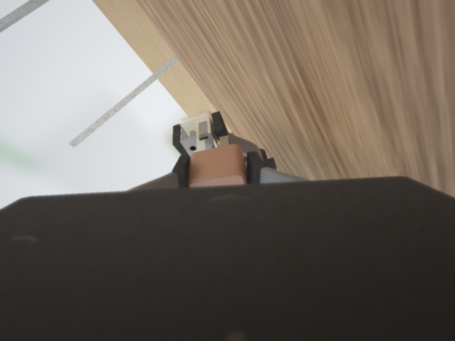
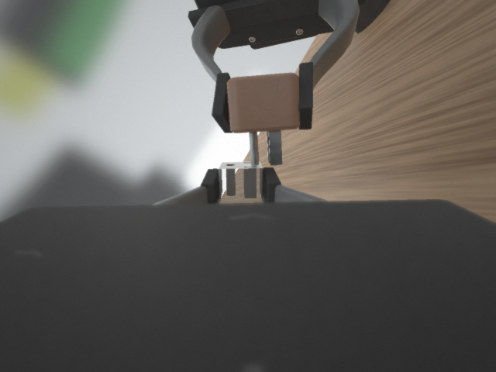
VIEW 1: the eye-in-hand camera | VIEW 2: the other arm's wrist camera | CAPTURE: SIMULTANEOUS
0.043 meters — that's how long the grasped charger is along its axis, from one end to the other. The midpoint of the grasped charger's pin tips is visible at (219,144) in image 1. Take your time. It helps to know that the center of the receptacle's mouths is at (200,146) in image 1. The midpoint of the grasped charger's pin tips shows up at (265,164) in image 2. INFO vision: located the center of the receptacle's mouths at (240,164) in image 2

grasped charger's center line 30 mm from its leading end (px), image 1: (220,175)
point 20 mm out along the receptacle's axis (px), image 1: (201,166)
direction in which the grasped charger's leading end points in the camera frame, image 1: [-0.03, -0.75, 0.66]
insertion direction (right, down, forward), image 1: [-0.10, -0.77, 0.63]
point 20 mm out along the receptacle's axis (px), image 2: (240,128)
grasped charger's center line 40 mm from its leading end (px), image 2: (261,87)
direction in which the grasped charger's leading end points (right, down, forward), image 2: [0.07, 0.98, 0.20]
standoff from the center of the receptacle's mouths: 1 mm
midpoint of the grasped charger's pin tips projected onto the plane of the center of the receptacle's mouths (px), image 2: (265,165)
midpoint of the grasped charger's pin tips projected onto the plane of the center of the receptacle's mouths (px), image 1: (219,143)
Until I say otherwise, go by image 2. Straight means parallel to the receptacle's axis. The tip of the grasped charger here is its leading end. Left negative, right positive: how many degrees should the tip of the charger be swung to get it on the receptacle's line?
-3°
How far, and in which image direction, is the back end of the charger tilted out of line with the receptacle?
3° to the left
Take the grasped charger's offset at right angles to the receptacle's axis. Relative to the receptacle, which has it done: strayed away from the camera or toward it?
toward
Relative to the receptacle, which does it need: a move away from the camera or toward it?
away
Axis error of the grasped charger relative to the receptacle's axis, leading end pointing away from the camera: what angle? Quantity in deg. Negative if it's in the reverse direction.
-3
